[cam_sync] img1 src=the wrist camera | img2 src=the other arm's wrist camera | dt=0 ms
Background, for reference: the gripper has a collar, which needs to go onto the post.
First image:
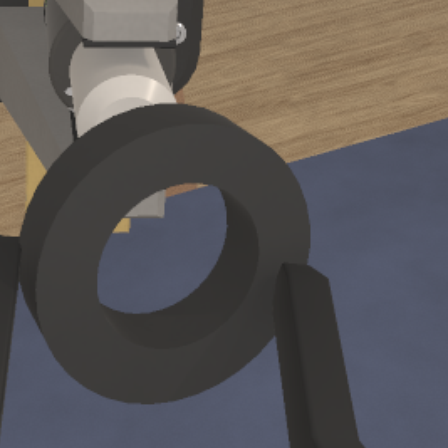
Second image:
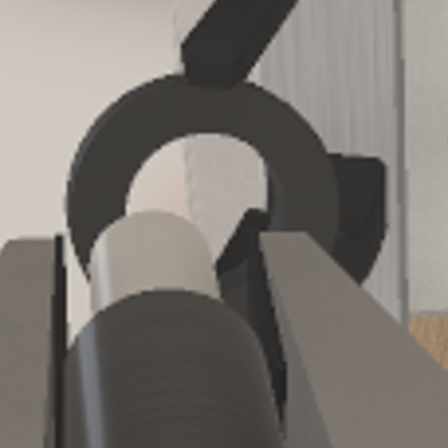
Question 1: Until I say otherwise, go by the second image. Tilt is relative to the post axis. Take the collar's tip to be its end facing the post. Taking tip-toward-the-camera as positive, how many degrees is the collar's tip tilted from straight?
15 degrees
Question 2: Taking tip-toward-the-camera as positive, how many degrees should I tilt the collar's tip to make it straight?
-15 degrees
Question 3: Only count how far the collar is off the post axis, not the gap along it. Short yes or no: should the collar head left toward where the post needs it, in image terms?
Yes
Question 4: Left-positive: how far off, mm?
-6.5 mm
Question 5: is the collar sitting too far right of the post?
yes
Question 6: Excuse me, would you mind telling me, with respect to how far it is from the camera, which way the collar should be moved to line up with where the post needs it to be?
Nearer the camera
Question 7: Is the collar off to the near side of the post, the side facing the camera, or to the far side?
far
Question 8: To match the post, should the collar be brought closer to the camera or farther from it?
Closer
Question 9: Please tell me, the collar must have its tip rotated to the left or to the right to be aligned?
To the left.
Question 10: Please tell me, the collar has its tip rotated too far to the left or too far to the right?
Too far to the right.
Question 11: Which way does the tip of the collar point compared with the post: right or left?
Right
